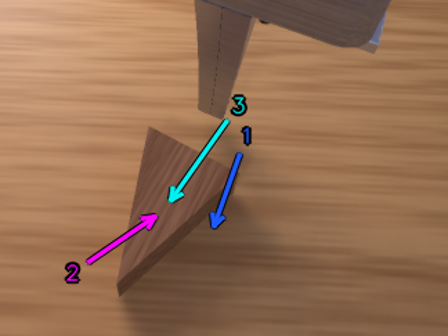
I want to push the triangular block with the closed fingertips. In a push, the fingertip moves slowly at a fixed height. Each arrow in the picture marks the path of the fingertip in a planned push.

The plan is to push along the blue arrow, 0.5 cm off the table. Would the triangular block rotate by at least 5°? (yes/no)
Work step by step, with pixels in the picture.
The push goes from (239, 154) to (214, 226).
In the picture, it goes mostly down.
The center of mass is at (169, 198). Projected to the push's height, it's at (169, 203).
The push's line passes right of the center of mass.
Pushing down, right of the center of mass, turns it clockwise.
Answer: yes
